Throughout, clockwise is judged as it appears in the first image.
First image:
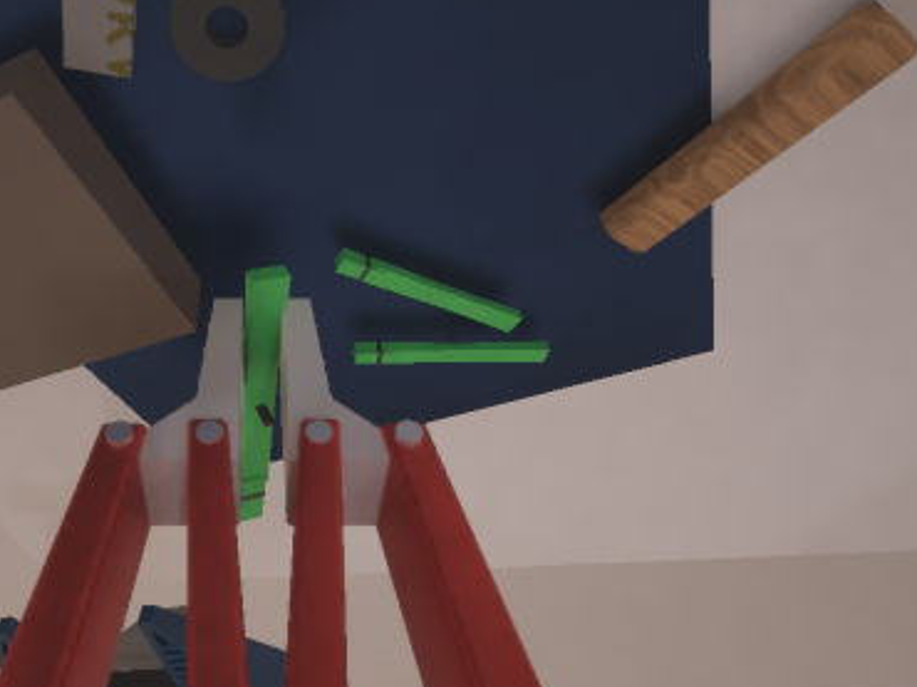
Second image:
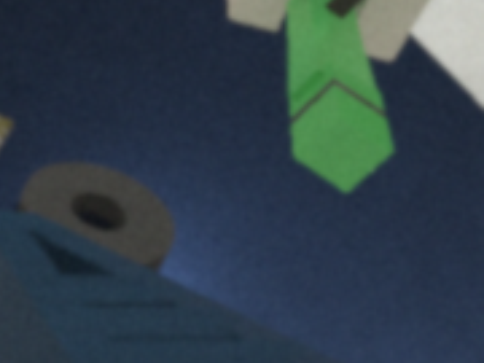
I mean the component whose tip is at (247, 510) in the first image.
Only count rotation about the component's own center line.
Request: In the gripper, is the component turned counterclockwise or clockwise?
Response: Counterclockwise

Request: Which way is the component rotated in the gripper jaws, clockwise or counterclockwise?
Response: Counterclockwise
